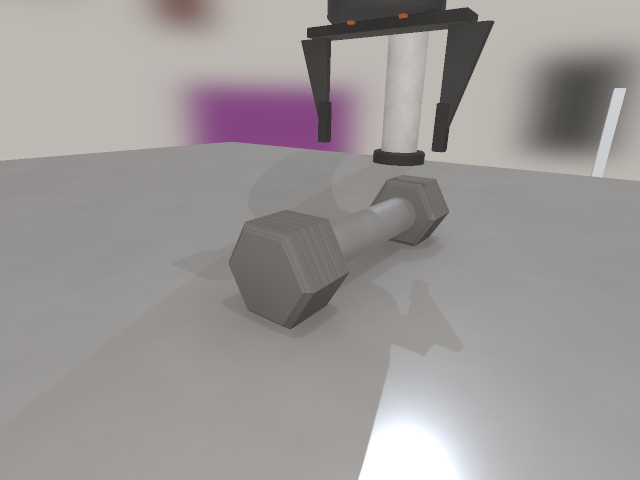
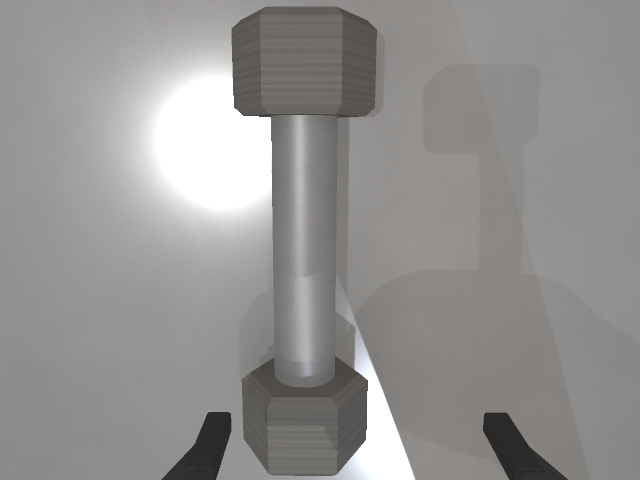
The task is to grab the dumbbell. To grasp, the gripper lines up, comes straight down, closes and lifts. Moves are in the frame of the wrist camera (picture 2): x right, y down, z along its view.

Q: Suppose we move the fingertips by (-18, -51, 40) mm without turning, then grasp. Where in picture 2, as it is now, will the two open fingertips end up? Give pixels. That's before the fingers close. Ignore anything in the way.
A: (203, 253) and (403, 253)

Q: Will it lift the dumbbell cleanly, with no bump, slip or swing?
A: Yes

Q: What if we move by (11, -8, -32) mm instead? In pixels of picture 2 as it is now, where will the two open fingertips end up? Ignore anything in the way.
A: (253, 436) and (569, 437)

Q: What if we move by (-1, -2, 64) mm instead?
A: (254, 364) and (432, 364)
